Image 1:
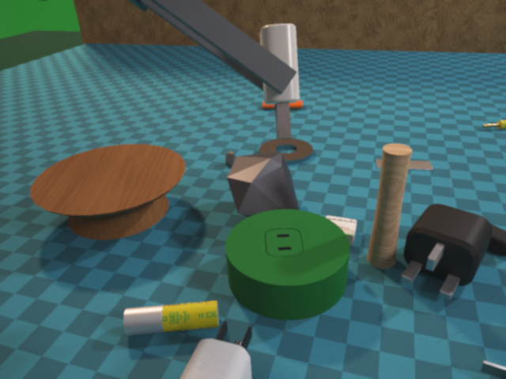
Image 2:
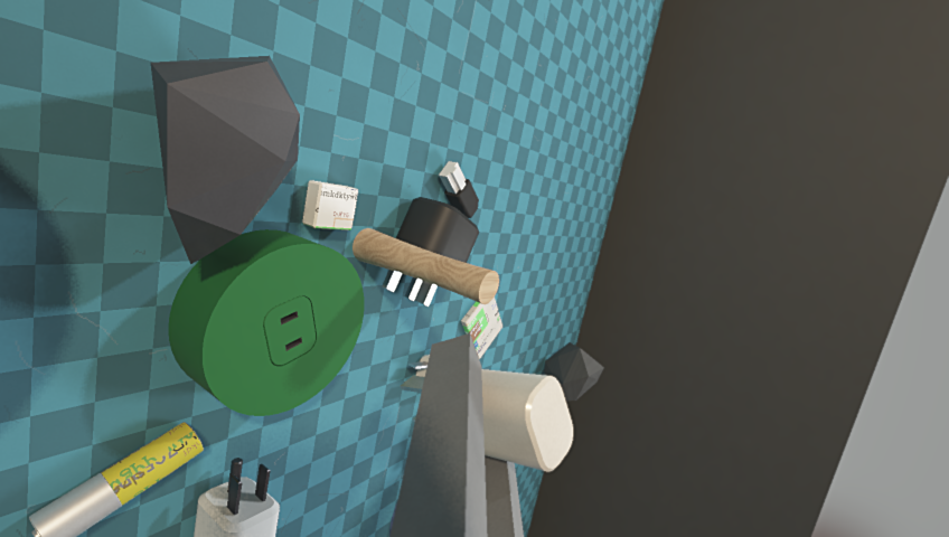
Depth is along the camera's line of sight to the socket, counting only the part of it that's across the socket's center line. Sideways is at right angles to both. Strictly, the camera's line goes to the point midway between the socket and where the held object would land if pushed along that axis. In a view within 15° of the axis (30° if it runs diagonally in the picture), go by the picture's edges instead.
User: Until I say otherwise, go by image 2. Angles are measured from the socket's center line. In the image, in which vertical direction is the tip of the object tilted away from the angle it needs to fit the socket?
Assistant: Down
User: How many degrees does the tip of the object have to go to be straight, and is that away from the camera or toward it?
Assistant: 18°, toward the camera
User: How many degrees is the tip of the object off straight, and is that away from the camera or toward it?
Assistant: 18°, away from the camera
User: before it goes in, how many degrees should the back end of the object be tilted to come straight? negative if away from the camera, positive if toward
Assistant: -18°
